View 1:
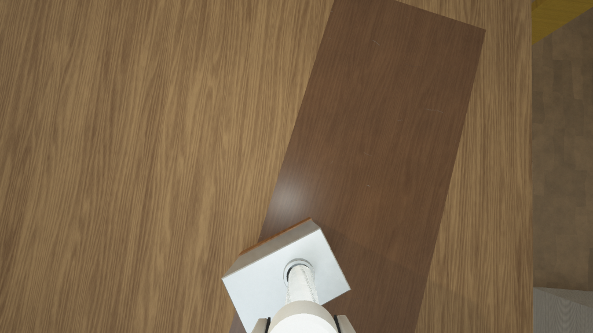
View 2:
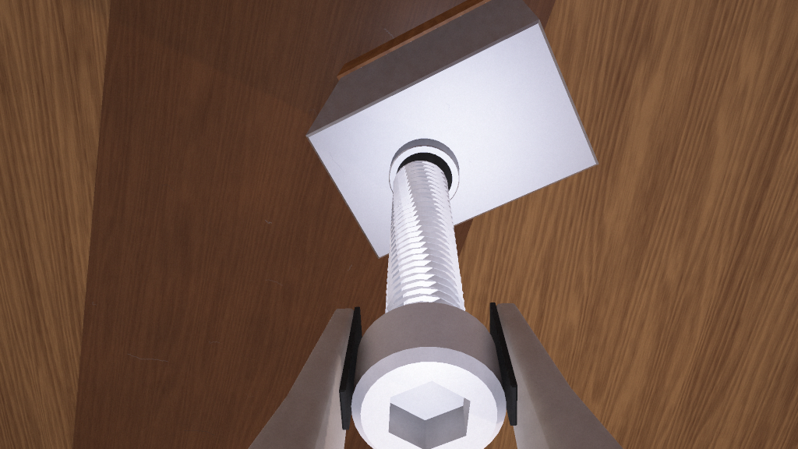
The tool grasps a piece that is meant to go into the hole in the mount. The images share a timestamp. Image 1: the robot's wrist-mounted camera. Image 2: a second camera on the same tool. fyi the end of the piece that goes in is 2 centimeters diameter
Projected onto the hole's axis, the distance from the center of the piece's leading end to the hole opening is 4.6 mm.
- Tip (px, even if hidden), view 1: (300, 277)
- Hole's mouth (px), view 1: (299, 276)
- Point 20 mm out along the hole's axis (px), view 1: (300, 283)
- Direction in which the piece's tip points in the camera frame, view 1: [-0.01, 0.12, 0.99]
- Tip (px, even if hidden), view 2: (420, 184)
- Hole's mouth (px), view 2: (424, 179)
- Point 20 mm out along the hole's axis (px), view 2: (422, 200)
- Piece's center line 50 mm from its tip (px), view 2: (422, 251)
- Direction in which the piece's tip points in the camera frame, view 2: [0.02, -0.44, 0.90]
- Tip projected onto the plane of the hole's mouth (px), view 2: (420, 180)
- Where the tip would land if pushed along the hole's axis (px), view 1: (300, 275)
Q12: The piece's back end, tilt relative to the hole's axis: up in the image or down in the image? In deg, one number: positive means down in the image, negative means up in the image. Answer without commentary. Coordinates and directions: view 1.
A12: -1
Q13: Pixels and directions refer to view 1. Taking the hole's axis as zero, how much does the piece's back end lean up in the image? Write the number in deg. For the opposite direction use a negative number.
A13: 1
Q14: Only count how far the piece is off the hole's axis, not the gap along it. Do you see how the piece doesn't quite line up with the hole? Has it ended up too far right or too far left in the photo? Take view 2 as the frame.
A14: It's ended up too far left.
